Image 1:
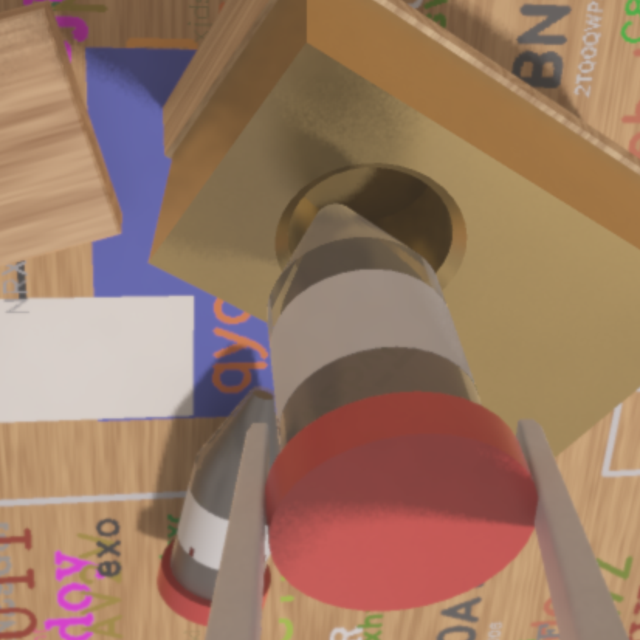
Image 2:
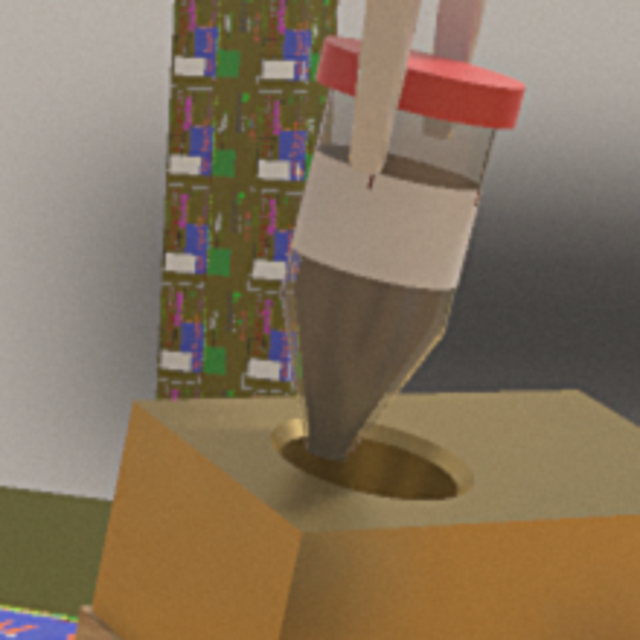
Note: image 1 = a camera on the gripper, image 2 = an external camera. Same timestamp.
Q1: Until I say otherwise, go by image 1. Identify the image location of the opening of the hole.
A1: [370, 245]
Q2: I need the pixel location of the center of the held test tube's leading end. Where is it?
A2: [334, 220]
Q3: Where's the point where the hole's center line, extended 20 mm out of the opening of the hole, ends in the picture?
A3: [377, 327]
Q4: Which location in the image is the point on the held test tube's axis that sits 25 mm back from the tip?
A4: [357, 323]
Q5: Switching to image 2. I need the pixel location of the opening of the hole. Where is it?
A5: [372, 457]
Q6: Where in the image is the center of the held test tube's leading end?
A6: [325, 453]
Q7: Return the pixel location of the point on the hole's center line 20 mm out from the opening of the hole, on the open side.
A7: [401, 330]
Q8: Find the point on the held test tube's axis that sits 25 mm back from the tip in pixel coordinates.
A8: [367, 289]
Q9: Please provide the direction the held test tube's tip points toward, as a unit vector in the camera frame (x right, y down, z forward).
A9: [-0.22, 0.96, 0.19]
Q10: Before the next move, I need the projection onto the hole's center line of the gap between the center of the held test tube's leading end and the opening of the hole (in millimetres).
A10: 0
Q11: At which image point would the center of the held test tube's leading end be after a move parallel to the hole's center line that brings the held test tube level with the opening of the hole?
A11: [325, 456]
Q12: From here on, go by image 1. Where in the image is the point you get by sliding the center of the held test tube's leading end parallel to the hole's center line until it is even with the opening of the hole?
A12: [334, 218]
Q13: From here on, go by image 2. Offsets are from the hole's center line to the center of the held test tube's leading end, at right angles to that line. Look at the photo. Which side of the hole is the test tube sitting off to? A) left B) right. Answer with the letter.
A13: A
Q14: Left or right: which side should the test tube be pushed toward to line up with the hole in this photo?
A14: right
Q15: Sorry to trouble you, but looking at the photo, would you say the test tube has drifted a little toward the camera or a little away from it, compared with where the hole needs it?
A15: toward
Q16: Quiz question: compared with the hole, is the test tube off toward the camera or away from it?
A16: Toward it
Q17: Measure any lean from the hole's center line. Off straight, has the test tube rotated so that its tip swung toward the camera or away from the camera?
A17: Toward the camera
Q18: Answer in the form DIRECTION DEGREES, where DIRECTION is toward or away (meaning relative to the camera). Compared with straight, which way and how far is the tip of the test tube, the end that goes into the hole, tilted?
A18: toward 6.0
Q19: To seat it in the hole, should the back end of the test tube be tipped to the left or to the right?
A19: left
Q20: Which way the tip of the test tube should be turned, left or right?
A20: It should be turned to the right.
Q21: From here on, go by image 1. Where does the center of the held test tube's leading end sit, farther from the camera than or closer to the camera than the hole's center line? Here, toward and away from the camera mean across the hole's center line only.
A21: Closer
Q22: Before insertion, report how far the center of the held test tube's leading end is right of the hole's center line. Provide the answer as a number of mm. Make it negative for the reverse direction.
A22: -5
